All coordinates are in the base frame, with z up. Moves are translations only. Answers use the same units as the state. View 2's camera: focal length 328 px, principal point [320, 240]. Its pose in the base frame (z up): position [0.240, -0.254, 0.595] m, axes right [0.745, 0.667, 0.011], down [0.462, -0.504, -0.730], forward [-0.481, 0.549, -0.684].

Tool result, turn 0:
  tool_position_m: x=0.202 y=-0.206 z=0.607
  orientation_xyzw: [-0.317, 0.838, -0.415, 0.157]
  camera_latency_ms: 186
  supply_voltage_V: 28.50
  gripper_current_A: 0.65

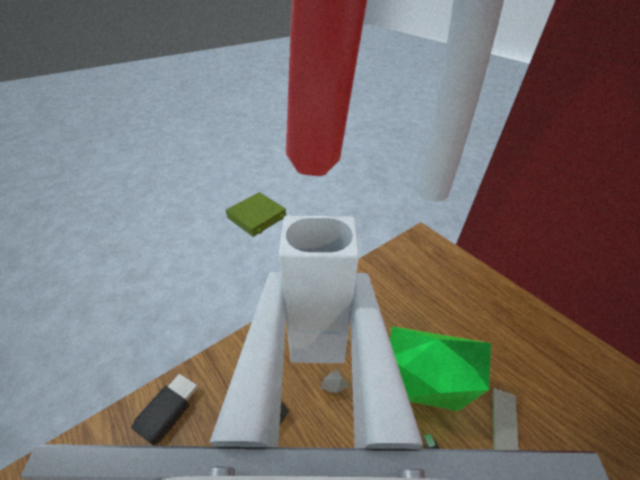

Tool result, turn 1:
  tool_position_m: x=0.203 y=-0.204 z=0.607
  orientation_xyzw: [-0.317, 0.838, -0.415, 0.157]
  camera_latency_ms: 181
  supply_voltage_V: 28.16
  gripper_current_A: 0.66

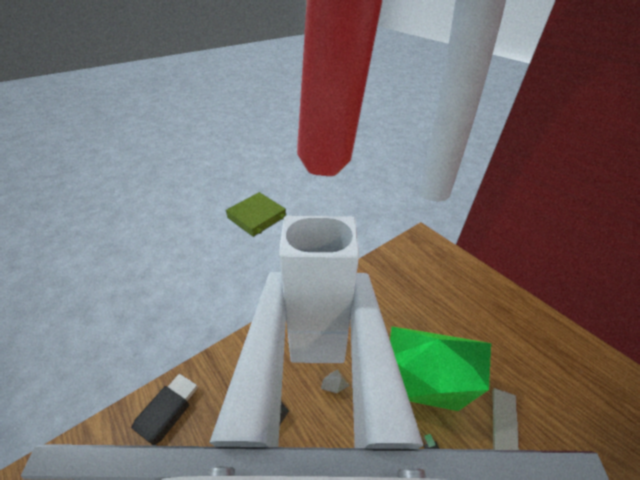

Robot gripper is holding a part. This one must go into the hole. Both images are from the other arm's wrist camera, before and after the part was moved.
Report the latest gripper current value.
0.66 A
